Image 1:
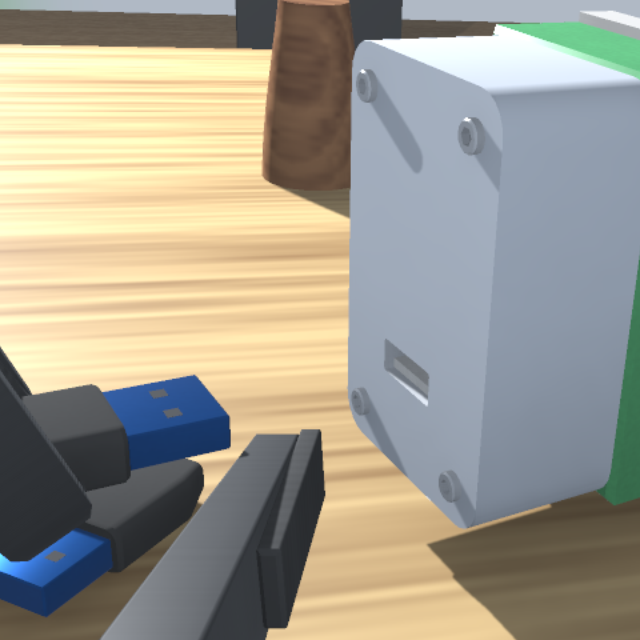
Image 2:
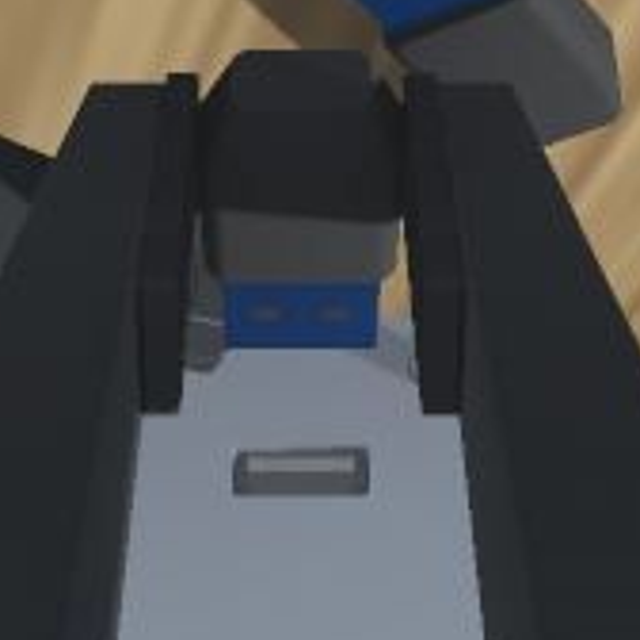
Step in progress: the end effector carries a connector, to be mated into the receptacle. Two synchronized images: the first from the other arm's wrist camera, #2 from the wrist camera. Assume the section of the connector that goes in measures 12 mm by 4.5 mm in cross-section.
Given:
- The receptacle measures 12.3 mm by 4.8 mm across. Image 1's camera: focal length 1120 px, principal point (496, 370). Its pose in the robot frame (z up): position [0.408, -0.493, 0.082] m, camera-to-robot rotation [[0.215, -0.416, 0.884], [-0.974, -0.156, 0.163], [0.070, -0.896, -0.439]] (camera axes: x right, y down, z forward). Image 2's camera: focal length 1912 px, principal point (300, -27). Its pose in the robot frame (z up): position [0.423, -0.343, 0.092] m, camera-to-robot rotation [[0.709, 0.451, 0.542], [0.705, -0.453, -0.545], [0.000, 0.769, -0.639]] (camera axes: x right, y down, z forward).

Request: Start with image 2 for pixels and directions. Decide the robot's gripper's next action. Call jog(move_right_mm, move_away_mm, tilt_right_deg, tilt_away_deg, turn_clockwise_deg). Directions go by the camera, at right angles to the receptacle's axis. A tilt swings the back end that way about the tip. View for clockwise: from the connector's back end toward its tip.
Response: jog(0.0, 0.1, 0, 0, 0)
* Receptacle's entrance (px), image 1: (405, 371)
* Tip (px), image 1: (213, 410)
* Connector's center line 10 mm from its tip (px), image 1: (130, 427)
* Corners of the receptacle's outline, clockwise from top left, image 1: (385, 337), (429, 374), (427, 407), (384, 368)
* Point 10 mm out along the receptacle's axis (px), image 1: (337, 385)
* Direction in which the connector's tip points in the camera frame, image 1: [0.84, -0.18, 0.51]
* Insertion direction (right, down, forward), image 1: [0.84, -0.18, 0.51]
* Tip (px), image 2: (300, 324)
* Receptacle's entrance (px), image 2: (300, 470)
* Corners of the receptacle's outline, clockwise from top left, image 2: (233, 445), (368, 445), (369, 495), (232, 495)
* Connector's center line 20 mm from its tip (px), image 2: (300, 184)
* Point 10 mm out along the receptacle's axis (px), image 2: (300, 418)
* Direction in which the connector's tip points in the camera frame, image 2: [0.00, 0.64, 0.77]
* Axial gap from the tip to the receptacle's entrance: 26.4 mm
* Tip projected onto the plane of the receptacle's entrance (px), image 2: (300, 471)
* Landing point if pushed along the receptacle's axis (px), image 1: (405, 370)
